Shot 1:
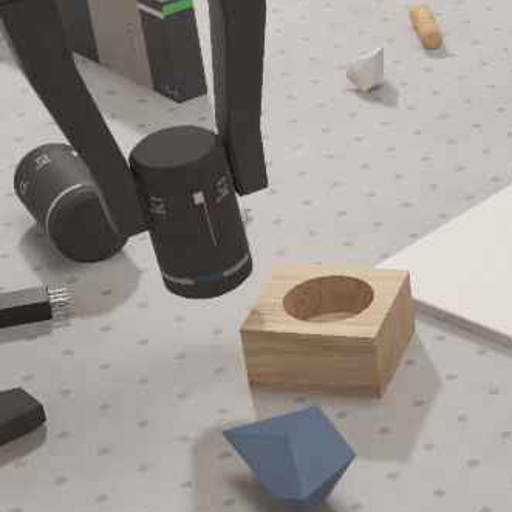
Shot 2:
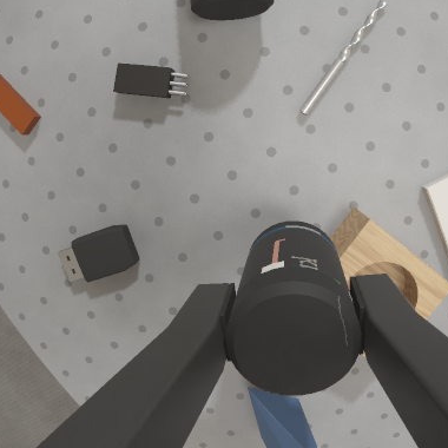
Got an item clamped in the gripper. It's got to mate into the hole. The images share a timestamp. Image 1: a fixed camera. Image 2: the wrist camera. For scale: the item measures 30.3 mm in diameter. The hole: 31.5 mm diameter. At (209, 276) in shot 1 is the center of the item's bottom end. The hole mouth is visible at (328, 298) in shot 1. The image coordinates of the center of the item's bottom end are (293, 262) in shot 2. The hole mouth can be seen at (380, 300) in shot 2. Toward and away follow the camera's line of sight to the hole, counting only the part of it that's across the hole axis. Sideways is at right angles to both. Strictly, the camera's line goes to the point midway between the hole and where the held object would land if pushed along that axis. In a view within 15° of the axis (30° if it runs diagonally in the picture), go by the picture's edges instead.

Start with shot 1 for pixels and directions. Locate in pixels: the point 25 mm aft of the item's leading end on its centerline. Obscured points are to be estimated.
(193, 216)
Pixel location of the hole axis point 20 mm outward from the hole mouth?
(321, 248)
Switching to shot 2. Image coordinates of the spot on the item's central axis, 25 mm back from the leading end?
(293, 294)
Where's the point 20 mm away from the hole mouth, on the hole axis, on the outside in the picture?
(396, 323)
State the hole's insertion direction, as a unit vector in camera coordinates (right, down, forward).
[-0.09, -0.25, 0.96]
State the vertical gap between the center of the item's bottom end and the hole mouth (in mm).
9 mm
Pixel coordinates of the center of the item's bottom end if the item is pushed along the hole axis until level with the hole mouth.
(290, 254)
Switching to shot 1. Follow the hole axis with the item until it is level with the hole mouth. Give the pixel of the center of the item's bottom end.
(213, 299)
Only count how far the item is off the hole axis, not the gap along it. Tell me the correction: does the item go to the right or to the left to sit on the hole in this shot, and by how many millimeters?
To the right, 38 millimeters
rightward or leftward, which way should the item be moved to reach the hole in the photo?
rightward
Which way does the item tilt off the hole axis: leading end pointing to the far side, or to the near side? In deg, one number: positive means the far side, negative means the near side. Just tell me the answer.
3.4
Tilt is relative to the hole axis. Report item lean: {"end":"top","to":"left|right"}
{"end":"top","to":"left"}
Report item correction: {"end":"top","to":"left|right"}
{"end":"top","to":"right"}
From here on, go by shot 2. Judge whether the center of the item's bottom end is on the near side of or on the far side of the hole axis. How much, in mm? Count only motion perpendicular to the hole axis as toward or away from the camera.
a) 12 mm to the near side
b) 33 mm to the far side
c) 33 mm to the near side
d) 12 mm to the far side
c
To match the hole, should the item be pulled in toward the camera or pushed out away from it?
Pushed out
